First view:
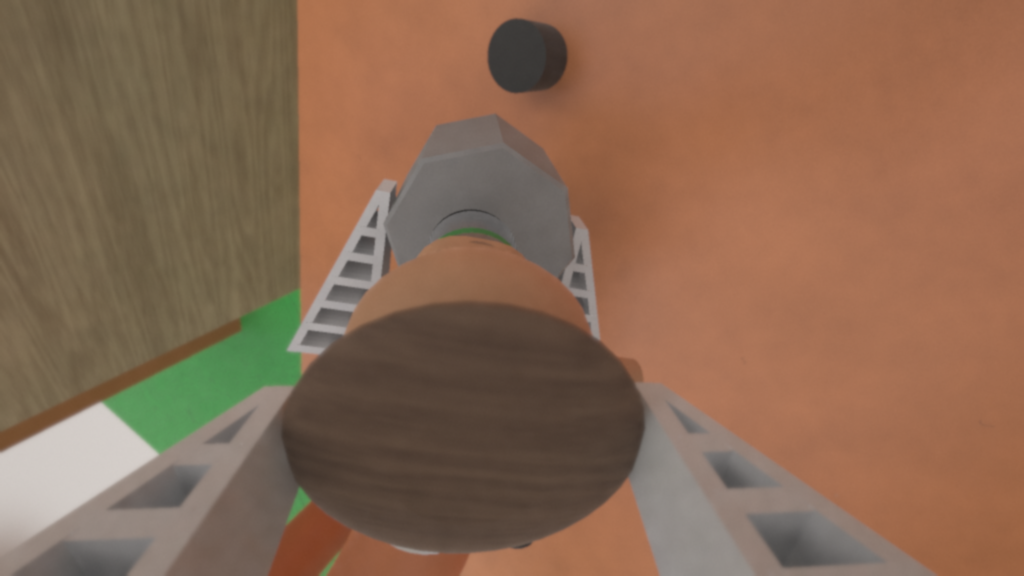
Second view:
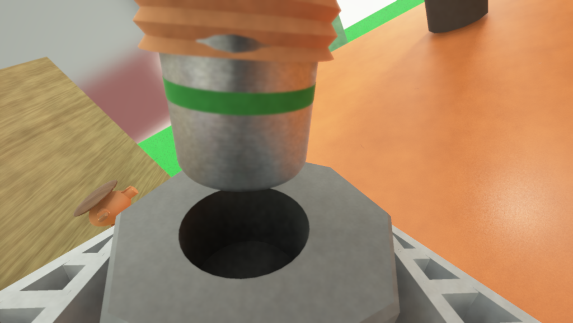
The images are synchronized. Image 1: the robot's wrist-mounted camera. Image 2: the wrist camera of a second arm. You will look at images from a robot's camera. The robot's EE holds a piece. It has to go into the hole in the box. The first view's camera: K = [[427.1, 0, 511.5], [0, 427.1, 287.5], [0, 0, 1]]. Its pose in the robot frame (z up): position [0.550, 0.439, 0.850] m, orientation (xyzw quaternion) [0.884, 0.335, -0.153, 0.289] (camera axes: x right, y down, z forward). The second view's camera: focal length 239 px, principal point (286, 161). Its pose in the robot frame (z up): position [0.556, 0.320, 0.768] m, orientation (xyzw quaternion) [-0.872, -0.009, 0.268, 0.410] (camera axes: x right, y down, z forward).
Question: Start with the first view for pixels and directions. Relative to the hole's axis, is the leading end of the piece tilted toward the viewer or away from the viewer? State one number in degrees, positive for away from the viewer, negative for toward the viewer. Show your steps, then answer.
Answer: If it were straight, the piece would be seen about 25° from end-on
It's seen about 25° from end-on
Its tail end leans 25 - 25 = 0°
=> 0

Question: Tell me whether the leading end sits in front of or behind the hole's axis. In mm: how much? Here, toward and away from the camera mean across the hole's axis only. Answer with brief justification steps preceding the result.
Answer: The first view: leading end at (472, 251), hole at (471, 249)
The second view: leading end at (244, 157), hole at (246, 221)
Let g be the gap along the axis, d the offset away from the first view's camera, and s the offset to the right in the first view
s ≈ 0.3 mm
In the first view it looks 0.6 mm out along the axis: 0.43 g + 0.91 d = 0.6
In the second view it looks 14.2 mm out along the axis: 0.73 g - 0.68 d + 0.06 s = 14.2
Solving: g = 13.9 mm, d = -5.9 mm
=> In front, 5.9 mm
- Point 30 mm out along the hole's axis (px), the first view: (471, 293)
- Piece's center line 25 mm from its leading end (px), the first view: (472, 292)
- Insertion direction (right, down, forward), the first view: [-0.07, -0.50, 0.86]
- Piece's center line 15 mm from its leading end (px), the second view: (243, 90)
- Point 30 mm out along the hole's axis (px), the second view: (244, 91)
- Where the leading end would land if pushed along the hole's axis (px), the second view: (245, 205)
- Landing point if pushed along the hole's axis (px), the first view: (472, 234)
